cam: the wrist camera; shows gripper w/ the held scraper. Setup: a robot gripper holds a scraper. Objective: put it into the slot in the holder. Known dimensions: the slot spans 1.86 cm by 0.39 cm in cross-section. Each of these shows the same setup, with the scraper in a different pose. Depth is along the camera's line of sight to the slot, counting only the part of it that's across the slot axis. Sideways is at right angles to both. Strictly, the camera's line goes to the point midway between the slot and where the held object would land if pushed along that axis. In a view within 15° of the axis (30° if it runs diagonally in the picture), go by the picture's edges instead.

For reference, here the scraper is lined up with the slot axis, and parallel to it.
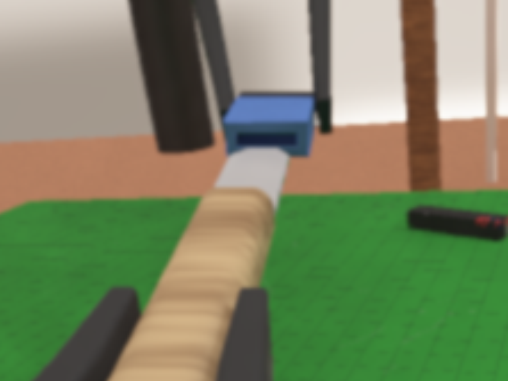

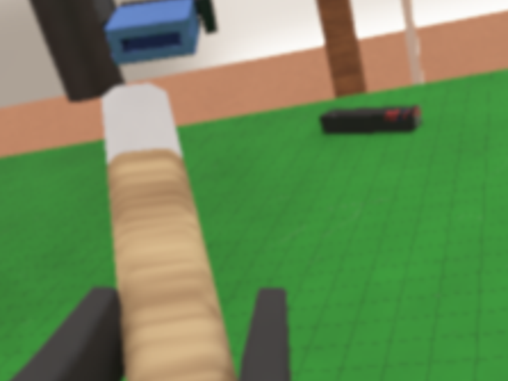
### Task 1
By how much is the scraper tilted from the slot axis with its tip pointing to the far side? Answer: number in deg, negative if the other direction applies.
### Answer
-0.4
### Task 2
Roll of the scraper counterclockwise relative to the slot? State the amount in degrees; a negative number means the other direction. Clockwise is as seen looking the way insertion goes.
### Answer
-5.6
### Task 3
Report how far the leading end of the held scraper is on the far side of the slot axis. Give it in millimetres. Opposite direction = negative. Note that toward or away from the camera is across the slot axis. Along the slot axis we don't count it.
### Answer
1.9
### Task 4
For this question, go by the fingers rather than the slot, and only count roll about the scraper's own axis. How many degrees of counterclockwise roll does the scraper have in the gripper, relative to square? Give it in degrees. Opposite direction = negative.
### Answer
-1.6
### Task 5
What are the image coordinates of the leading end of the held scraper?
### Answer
(132, 86)

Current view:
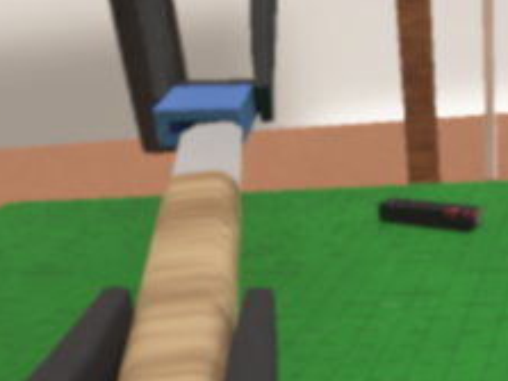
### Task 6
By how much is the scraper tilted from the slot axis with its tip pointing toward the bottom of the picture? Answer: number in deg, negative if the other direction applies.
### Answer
-4.1
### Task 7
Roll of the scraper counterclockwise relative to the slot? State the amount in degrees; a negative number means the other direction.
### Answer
2.8
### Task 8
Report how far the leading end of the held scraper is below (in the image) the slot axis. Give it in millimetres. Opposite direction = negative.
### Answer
-3.3
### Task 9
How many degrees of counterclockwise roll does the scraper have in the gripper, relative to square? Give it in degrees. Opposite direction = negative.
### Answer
3.6
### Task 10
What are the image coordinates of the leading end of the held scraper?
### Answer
(213, 124)

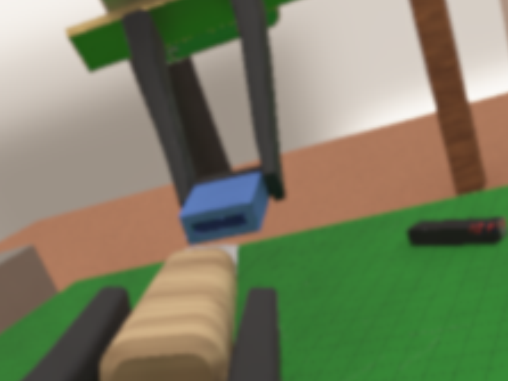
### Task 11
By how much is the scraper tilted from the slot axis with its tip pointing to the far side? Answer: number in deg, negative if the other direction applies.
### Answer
17.7
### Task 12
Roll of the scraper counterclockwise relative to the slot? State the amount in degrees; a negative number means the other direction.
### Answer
-10.2
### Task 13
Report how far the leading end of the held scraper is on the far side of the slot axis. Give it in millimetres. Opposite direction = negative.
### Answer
-3.0
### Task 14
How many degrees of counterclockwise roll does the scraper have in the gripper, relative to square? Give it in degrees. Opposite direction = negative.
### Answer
3.1
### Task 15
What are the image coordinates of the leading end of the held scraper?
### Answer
(211, 247)

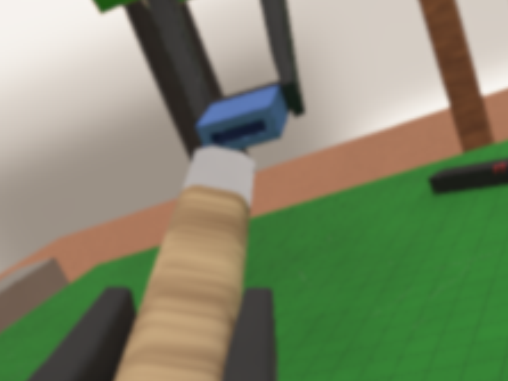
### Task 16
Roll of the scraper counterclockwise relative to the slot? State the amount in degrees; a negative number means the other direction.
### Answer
-28.4
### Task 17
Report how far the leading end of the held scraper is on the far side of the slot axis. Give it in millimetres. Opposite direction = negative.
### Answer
-2.6
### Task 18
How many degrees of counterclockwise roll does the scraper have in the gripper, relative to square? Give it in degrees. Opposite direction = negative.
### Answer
-13.2
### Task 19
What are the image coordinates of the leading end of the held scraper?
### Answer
(227, 151)

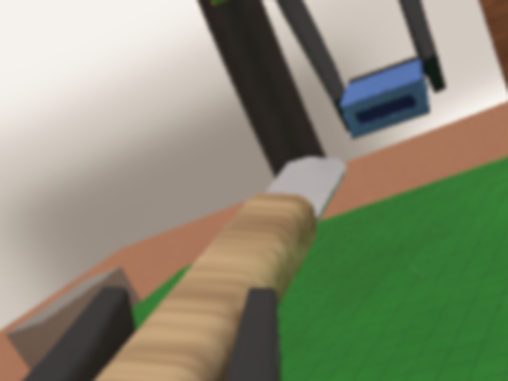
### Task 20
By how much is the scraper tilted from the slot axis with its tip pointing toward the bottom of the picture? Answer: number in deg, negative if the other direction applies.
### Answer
0.8
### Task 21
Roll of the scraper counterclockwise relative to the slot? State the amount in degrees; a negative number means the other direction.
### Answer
-18.7
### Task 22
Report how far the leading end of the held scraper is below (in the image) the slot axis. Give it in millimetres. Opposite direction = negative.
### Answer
9.2
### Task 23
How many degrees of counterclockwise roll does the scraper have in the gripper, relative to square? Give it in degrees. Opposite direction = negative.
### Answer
-0.1
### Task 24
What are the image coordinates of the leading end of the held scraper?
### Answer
(322, 159)
